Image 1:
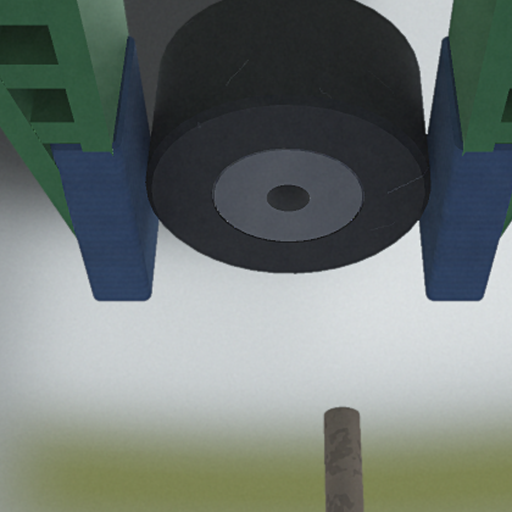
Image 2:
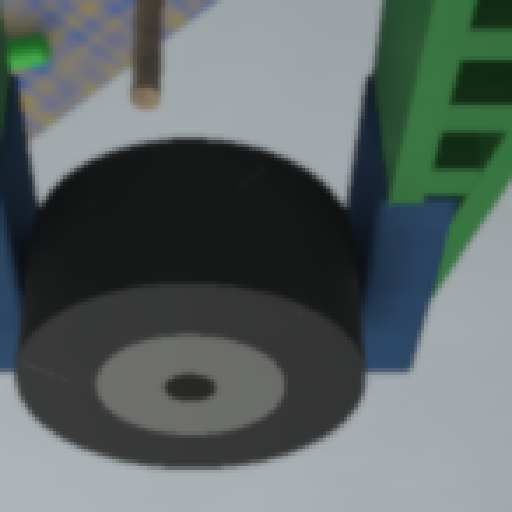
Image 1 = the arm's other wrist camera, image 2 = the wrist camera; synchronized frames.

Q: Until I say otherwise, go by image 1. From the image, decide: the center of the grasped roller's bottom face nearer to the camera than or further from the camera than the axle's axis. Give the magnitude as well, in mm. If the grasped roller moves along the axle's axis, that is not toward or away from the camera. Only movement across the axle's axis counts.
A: nearer, 4.4 mm

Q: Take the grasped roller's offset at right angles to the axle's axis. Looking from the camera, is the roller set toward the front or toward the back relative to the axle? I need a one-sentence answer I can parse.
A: It is set toward the front.

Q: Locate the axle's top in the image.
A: x=341, y=414

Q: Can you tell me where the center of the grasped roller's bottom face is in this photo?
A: x=288, y=198

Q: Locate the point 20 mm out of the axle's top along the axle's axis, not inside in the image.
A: x=336, y=261

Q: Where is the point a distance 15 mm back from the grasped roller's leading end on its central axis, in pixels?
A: x=289, y=106

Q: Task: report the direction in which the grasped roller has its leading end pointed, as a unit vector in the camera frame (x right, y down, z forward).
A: [-0.01, 0.79, -0.61]

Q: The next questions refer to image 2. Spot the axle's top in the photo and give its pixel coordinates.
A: x=145, y=99

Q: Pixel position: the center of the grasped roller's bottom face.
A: x=192, y=243

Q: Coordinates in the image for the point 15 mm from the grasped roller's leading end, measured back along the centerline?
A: x=190, y=361

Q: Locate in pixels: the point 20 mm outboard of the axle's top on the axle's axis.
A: x=141, y=223

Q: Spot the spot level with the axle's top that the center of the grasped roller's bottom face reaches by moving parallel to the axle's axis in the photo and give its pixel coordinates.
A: x=192, y=73

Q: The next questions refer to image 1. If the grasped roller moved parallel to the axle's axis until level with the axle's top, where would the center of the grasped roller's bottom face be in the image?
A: x=287, y=396
